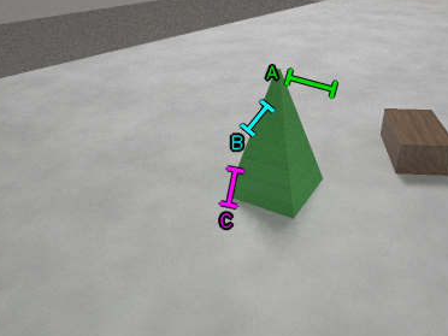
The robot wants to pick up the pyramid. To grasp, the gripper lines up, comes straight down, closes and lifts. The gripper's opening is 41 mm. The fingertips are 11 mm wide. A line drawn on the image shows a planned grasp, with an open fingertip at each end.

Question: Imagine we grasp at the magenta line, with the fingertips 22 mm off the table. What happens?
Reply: A finger hits the pyramid on the way in.
